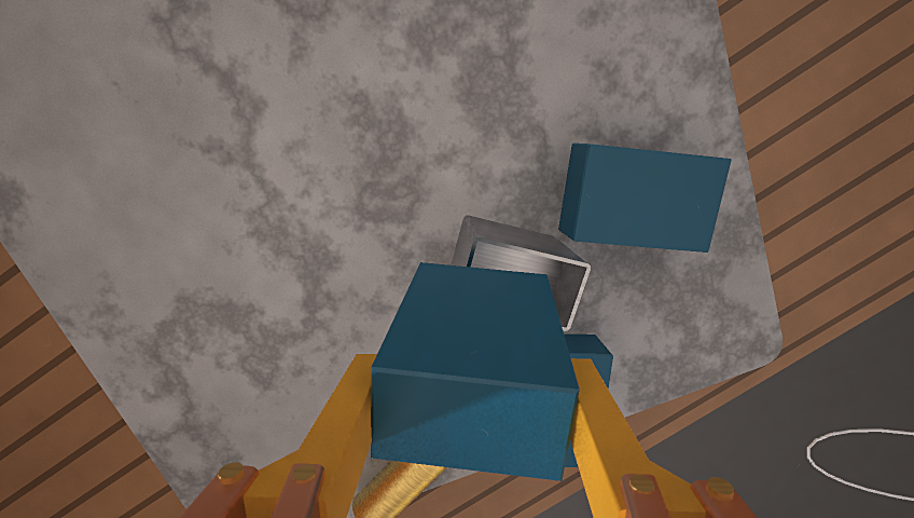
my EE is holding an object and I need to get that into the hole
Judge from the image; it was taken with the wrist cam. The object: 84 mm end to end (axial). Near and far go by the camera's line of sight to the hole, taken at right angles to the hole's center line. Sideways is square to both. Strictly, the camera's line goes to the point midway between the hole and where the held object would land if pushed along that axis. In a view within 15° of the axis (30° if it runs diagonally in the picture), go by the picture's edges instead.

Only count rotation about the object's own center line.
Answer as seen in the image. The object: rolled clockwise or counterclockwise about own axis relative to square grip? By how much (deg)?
clockwise, 4.0°
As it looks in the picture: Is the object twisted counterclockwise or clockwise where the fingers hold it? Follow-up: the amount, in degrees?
clockwise, 4.0°
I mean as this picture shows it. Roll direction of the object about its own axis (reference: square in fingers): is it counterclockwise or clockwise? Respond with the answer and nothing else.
clockwise
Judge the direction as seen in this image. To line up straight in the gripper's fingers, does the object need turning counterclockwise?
yes
